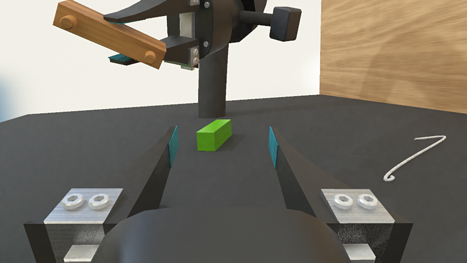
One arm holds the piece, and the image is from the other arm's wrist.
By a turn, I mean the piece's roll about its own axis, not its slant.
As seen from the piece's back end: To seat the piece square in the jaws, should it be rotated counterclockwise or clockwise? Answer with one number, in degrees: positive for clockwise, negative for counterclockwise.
+24.5
